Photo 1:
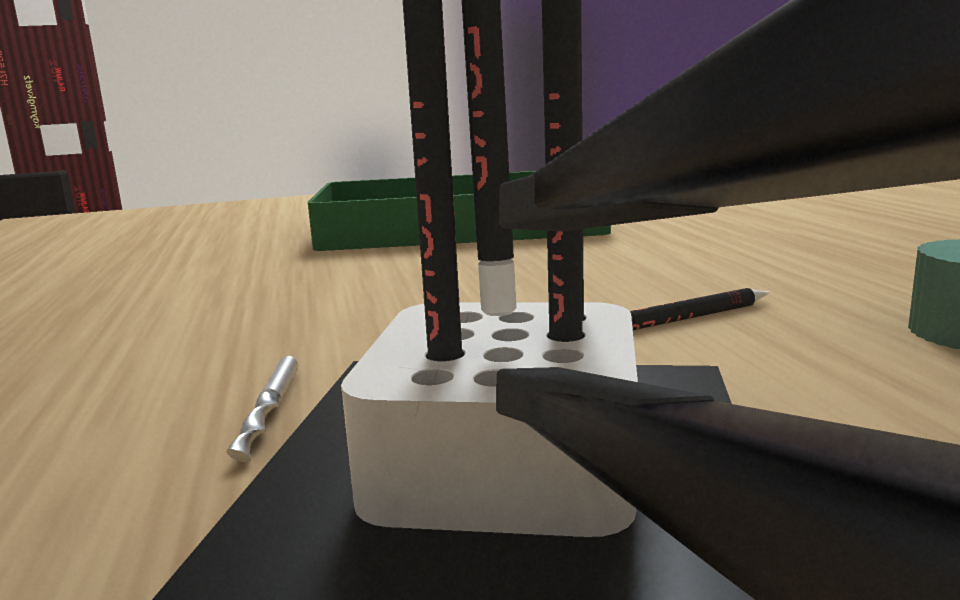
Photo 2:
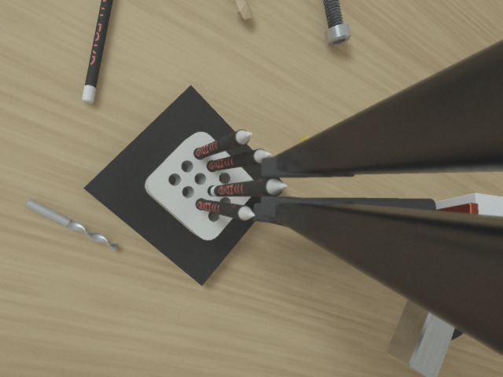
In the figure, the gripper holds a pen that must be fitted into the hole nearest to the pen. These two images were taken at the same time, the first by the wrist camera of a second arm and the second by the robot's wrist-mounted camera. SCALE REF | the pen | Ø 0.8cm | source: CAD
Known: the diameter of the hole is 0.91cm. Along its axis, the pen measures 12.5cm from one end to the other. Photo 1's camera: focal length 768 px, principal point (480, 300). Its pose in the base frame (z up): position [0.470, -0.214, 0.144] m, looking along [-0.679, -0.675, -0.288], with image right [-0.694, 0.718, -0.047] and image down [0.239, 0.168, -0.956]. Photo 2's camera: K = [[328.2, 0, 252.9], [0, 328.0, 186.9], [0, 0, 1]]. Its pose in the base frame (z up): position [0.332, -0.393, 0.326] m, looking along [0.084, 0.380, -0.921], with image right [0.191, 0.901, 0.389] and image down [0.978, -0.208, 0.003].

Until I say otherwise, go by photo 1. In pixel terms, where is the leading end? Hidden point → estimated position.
(499, 312)
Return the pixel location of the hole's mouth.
(503, 354)
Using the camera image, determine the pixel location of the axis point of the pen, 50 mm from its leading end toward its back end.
(485, 83)
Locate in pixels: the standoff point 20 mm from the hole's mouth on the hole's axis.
(499, 269)
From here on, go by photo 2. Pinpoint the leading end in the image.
(215, 191)
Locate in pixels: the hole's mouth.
(213, 191)
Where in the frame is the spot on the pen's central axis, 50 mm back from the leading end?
(233, 189)
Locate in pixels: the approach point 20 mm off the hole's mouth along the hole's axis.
(221, 191)
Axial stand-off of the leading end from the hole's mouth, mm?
9.7 mm
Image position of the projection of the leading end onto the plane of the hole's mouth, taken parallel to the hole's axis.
(211, 191)
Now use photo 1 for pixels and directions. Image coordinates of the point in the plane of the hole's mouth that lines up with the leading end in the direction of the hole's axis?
(500, 353)
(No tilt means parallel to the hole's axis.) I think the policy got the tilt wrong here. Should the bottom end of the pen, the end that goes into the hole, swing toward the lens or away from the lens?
away
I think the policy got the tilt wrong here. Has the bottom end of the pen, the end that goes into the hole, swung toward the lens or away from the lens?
toward
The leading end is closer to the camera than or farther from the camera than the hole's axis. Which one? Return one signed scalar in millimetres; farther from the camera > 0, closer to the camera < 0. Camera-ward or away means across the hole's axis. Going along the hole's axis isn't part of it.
0.9
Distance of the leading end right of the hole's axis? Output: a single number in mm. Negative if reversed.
-0.6
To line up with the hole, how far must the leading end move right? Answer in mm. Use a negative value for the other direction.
0.6
